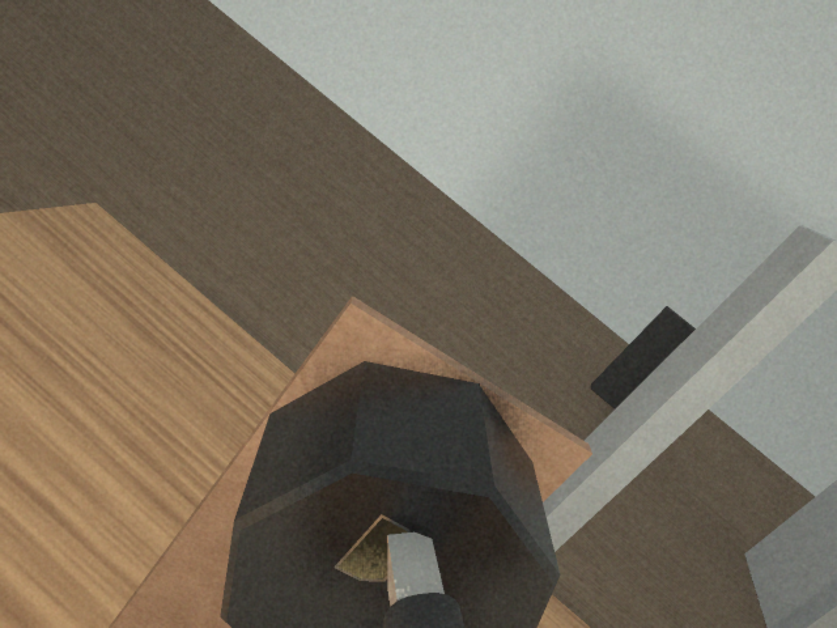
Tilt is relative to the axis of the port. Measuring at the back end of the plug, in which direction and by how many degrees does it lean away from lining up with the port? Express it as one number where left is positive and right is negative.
-9°

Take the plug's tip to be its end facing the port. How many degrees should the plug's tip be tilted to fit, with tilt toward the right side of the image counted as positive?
9°

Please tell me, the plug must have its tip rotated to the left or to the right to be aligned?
To the right.

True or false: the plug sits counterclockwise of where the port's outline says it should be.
True.

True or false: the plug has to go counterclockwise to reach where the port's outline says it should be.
False.

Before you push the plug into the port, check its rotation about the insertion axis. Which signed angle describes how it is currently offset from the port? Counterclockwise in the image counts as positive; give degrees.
+35°

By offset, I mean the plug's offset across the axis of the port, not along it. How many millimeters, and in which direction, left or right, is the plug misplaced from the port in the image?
6.9 mm, right

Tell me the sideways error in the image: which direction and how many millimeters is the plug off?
Right, 6.9 mm
